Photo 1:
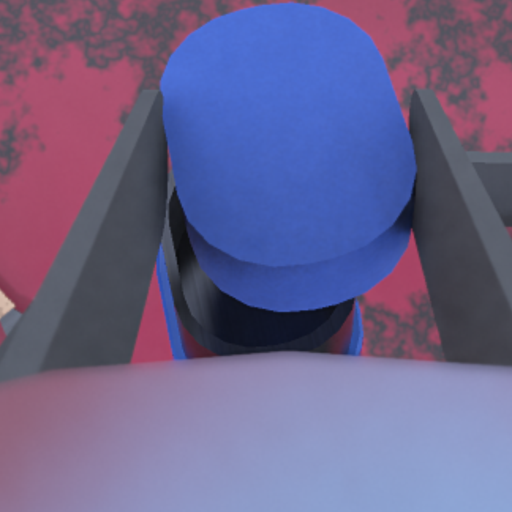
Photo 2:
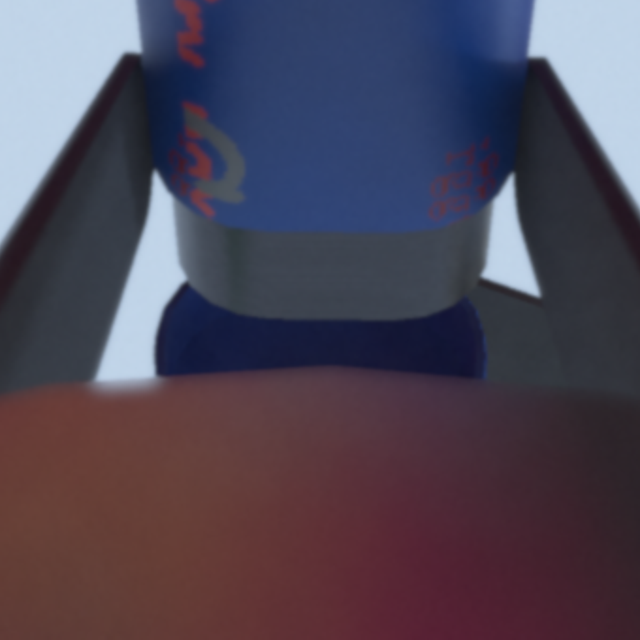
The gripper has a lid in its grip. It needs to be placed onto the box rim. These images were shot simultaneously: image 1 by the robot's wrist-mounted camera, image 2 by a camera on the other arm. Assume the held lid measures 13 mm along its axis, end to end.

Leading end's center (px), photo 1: [289, 175]
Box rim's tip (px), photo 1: [254, 241]
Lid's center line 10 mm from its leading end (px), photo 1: [285, 136]
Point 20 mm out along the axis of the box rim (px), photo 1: [250, 171]
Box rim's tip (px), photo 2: [332, 233]
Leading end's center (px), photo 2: [320, 344]
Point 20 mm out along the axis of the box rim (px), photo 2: [331, 335]
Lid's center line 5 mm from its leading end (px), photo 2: [319, 366]
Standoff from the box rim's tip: 14.6 mm
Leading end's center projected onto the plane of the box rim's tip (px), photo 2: [320, 268]
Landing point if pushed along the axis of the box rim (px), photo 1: [289, 225]
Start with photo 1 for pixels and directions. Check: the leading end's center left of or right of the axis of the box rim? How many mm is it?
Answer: 5.5 mm right
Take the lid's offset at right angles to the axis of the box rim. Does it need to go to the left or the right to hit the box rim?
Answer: left
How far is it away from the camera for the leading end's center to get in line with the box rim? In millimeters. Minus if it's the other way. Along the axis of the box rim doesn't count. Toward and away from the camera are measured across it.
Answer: -2.6
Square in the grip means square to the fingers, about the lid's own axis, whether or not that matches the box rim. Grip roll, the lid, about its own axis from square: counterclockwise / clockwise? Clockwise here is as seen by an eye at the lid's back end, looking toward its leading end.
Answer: Counterclockwise
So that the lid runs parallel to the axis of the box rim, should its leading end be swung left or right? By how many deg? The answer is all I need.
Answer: 4° left
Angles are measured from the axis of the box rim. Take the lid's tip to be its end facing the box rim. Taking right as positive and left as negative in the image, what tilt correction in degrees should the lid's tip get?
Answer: -4°
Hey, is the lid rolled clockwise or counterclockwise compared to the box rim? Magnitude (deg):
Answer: 1° clockwise
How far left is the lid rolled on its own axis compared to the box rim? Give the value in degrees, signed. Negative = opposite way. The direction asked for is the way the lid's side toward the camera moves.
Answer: +1
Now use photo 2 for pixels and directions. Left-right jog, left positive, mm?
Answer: -1.5 mm
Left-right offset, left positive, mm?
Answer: 1.5 mm
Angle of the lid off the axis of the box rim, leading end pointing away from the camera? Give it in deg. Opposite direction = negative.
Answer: -3
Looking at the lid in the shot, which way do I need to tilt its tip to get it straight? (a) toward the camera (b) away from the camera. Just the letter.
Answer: b
